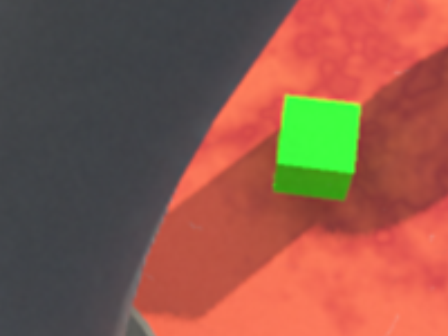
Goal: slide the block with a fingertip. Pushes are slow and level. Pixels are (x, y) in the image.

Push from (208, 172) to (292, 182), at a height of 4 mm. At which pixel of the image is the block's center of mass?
(315, 148)

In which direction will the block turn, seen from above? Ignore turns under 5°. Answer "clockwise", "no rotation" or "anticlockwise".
anticlockwise
